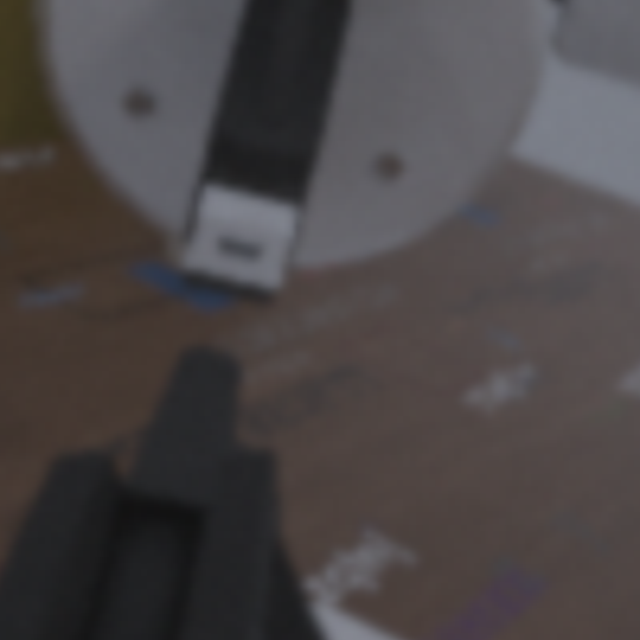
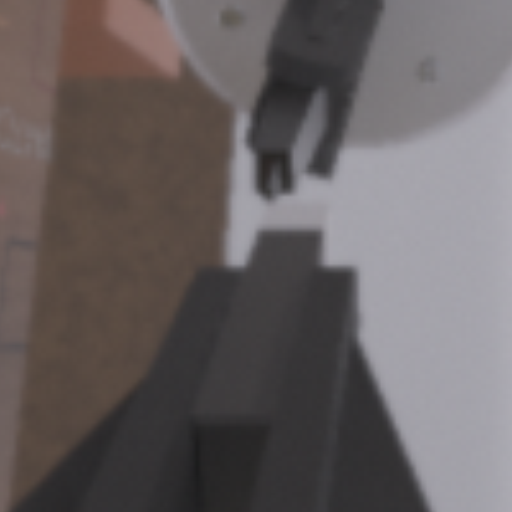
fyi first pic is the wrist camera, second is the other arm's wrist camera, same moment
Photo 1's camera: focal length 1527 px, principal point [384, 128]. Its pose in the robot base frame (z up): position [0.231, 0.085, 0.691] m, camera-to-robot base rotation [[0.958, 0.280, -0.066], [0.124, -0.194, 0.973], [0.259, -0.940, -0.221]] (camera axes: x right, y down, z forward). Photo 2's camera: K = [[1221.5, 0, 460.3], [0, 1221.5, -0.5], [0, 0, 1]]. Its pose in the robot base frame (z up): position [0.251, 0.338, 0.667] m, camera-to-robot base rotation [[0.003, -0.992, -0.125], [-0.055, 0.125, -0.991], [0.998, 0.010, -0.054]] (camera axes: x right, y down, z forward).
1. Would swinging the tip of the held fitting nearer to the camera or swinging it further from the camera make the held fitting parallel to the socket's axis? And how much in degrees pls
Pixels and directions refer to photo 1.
0 deg

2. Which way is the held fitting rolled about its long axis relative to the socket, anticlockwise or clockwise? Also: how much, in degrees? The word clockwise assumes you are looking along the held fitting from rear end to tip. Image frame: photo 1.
Unclear from this view: somewhere between 4 deg clockwise and 27 deg anticlockwise. A closer look or another angle would help.

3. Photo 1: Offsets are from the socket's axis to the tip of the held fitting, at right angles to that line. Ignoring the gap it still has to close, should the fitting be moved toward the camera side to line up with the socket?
Yes

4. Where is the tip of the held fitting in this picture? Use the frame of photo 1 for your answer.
[213, 352]

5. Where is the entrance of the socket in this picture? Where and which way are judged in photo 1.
[238, 250]

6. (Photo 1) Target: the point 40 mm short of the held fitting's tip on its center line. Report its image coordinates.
[143, 623]

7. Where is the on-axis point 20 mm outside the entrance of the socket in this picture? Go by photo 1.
[217, 338]

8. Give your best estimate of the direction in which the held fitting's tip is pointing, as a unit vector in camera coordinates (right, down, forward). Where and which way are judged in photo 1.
[0.00, -0.28, 0.96]

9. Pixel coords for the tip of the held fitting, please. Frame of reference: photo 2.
[266, 193]

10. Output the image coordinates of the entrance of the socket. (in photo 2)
[301, 242]

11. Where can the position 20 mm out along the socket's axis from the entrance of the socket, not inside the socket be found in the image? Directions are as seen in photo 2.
[323, 162]

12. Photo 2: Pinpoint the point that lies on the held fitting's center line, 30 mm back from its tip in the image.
[300, 98]

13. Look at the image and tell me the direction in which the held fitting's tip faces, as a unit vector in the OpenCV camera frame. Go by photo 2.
[0.00, 0.26, -0.96]

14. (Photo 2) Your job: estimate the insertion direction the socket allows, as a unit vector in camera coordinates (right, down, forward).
[0.00, 0.27, -0.96]

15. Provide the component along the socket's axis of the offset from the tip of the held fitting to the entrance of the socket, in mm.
12 mm

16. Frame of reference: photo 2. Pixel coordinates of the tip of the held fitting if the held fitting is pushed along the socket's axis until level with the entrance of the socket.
[248, 242]

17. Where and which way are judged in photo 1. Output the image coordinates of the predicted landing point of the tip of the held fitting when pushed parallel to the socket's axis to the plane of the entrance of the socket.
[226, 300]
